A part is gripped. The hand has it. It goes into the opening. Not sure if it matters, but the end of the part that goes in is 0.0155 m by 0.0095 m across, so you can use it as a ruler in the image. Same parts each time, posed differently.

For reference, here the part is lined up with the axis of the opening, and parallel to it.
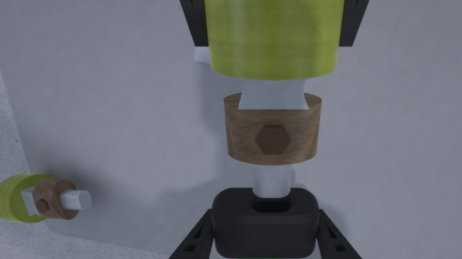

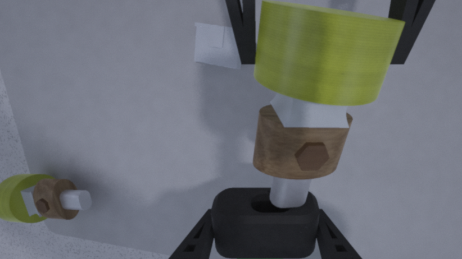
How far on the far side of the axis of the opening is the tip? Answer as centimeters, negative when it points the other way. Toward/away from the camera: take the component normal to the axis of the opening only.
-0.01

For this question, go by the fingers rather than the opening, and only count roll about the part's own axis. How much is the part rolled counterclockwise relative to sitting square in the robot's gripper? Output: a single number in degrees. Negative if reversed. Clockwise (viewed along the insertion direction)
13

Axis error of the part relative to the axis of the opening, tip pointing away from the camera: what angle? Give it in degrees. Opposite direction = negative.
2
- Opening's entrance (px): (271, 201)

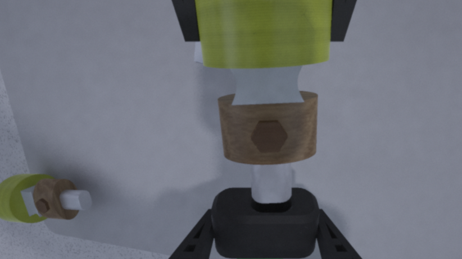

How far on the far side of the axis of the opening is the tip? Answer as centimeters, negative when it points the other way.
-0.51

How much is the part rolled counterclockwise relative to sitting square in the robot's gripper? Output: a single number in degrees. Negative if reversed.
0

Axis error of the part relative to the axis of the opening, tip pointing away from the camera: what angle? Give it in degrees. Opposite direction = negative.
-6
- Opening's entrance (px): (271, 201)

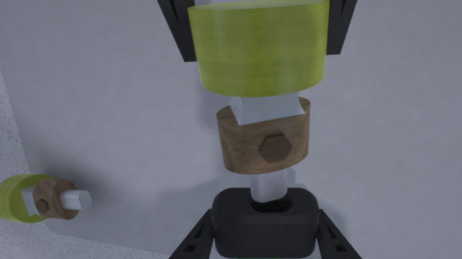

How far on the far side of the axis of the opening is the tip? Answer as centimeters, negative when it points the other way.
0.19

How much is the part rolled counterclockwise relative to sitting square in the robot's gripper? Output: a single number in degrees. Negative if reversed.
17

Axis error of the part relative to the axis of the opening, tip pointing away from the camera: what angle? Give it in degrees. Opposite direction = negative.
3
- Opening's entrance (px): (271, 201)

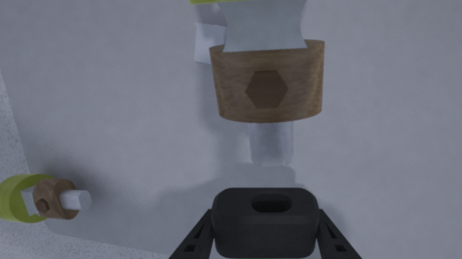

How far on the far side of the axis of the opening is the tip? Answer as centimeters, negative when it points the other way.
-0.52

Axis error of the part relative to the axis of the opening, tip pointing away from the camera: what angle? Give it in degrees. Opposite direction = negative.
0
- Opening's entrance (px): (271, 201)

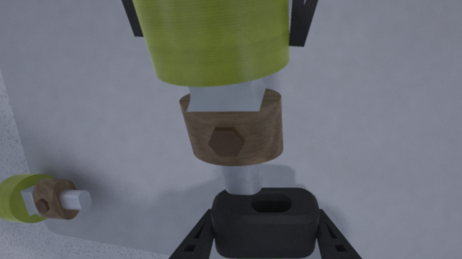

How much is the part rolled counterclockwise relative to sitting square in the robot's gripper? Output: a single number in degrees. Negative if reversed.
1

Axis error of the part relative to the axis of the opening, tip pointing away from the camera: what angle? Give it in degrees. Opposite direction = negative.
6
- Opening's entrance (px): (271, 201)

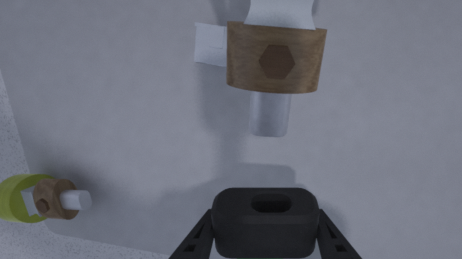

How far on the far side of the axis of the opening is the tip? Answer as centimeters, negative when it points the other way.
0.83

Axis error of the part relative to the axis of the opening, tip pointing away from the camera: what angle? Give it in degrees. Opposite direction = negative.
-1
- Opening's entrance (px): (271, 201)

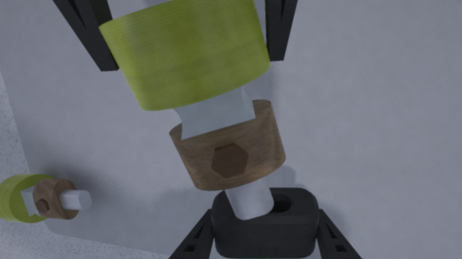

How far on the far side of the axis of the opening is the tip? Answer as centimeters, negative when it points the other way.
-0.88

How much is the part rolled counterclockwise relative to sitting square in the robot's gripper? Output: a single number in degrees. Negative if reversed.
0

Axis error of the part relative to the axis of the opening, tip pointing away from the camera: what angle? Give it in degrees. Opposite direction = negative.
0
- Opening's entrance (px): (271, 201)
